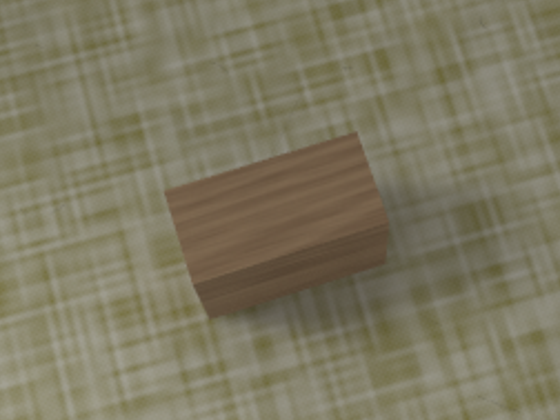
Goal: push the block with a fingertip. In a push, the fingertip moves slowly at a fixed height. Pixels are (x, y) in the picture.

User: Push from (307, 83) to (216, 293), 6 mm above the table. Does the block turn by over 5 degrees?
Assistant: Yes.
